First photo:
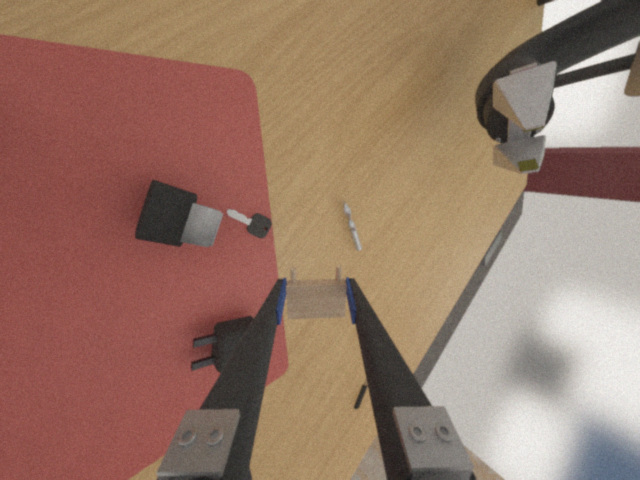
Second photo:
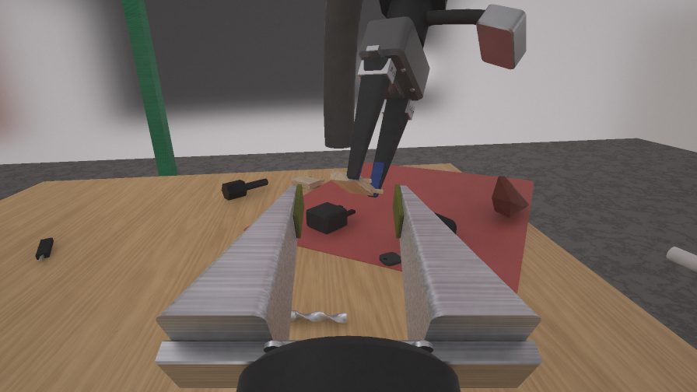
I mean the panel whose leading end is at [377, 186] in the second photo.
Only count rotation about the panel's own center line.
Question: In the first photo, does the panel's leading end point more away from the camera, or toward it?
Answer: Toward
